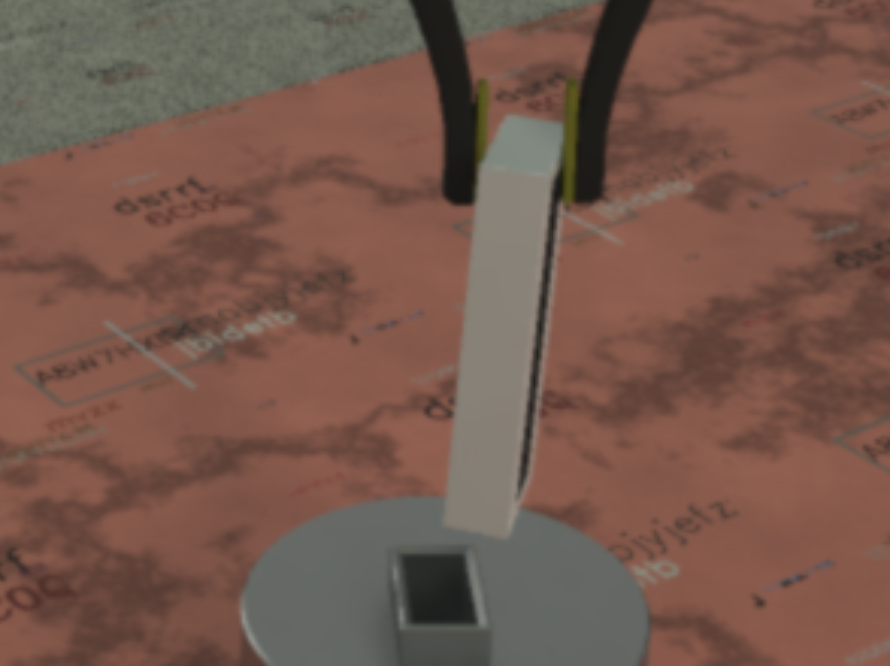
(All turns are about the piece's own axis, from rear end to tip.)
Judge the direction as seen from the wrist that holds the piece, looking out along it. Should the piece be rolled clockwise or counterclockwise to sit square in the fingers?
counterclockwise

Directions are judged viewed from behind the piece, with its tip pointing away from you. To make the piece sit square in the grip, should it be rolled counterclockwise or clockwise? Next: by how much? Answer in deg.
counterclockwise, 18 degrees
